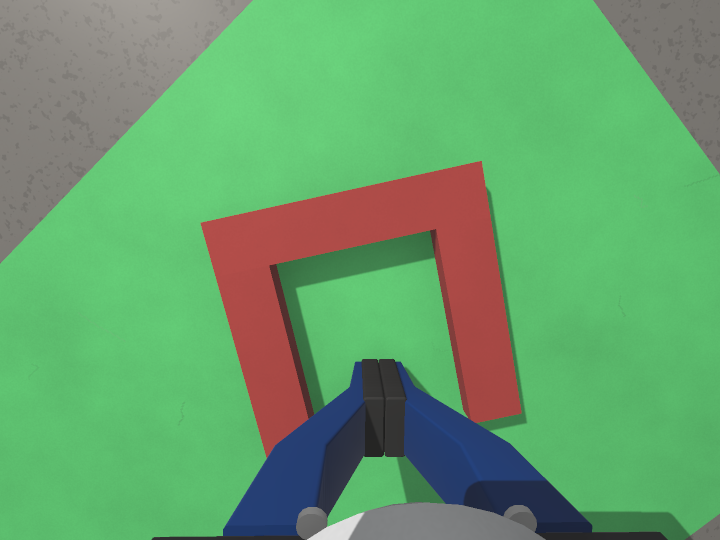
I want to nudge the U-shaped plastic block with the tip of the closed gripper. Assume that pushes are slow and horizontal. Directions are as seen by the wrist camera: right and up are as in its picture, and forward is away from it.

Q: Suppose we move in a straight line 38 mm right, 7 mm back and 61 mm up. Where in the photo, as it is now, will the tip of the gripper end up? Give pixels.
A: [469, 243]

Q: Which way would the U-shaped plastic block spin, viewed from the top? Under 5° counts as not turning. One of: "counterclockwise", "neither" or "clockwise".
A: counterclockwise
